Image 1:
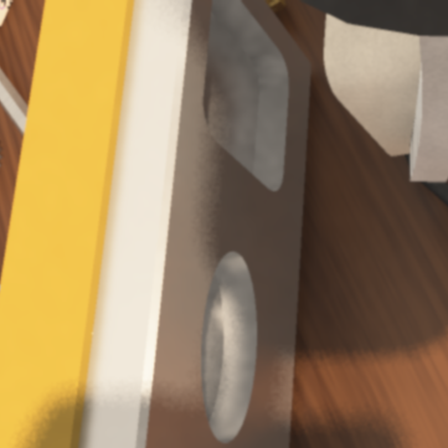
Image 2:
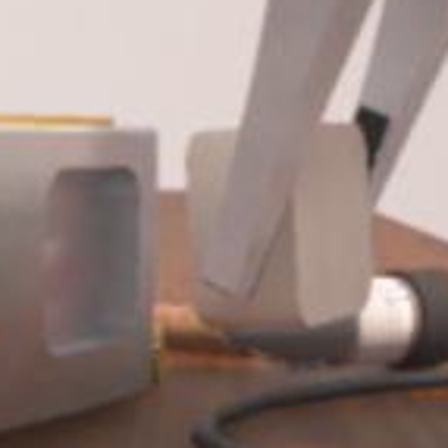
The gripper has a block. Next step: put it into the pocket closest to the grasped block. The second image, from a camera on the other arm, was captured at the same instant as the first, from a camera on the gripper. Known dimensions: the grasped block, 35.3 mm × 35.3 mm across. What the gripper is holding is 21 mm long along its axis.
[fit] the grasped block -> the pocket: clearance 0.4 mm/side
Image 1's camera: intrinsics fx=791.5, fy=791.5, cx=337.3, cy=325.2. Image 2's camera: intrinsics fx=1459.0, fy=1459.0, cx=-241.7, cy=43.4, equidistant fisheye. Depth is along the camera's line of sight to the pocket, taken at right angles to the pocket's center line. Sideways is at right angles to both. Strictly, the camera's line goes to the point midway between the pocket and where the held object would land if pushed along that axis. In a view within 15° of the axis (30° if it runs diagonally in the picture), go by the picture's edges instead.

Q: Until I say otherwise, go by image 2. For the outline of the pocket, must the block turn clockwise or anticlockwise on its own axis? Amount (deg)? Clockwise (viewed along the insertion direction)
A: clockwise, 1°

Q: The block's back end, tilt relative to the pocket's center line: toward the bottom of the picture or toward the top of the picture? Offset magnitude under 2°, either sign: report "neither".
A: up

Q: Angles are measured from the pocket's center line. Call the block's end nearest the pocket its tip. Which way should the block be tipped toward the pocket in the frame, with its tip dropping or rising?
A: rising

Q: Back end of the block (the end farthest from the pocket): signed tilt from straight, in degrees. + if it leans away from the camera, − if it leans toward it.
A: -2°
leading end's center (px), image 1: [368, 46]
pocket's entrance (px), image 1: [250, 92]
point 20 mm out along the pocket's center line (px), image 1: [334, 76]
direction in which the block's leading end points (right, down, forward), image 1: [-0.89, 0.06, 0.45]
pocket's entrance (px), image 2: [94, 258]
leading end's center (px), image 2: [233, 225]
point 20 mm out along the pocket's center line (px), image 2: [183, 264]
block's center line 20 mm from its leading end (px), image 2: [330, 220]
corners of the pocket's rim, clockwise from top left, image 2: [47, 168], [141, 166], [136, 339], [42, 359]
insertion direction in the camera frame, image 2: [-0.72, 0.03, 0.70]
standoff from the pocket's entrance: 30.4 mm
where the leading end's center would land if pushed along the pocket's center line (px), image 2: [95, 219]
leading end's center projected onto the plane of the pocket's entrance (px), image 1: [233, 73]

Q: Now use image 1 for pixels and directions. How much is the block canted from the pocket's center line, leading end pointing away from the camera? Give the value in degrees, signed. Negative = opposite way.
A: 5

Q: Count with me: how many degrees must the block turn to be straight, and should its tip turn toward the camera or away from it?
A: 5 degrees, toward the camera.
